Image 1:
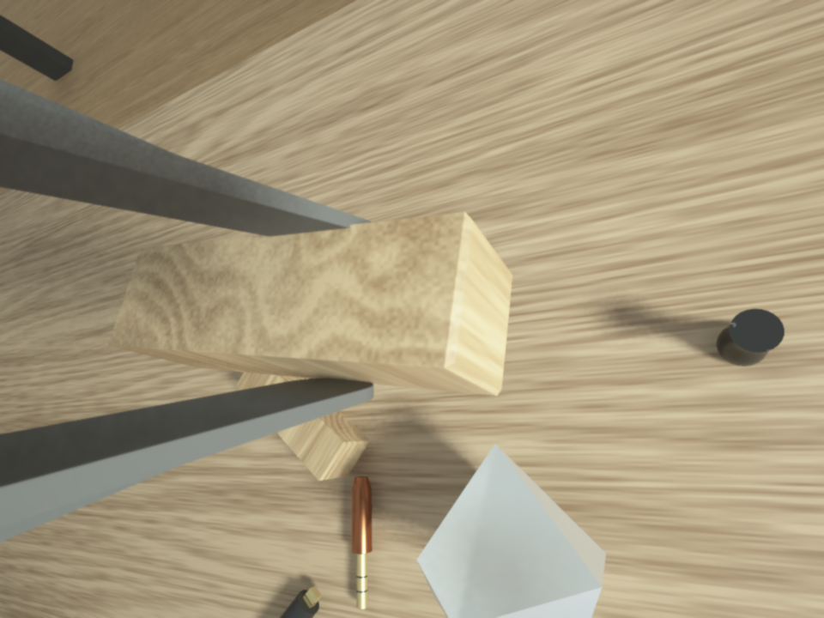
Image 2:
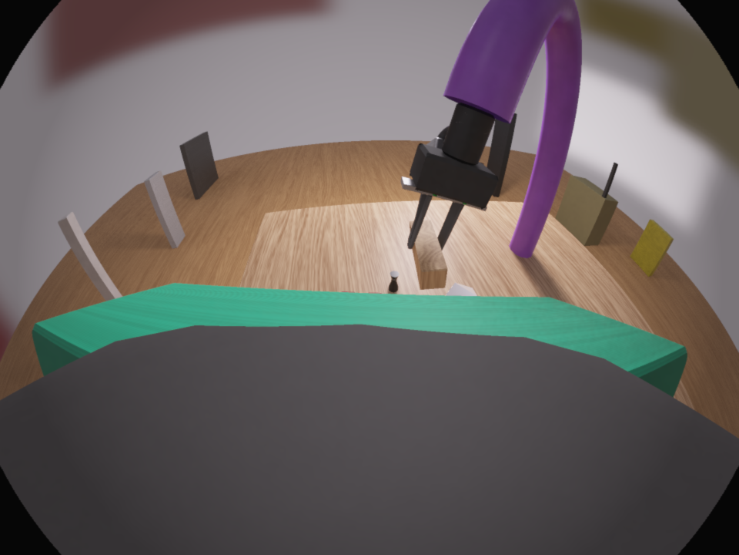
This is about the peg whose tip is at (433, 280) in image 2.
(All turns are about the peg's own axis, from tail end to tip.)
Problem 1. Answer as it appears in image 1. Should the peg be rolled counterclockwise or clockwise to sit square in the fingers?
Counterclockwise
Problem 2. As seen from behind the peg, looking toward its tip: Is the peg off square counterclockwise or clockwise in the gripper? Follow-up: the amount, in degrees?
18° clockwise
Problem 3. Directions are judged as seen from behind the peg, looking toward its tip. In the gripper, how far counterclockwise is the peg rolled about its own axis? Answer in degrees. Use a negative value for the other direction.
-18
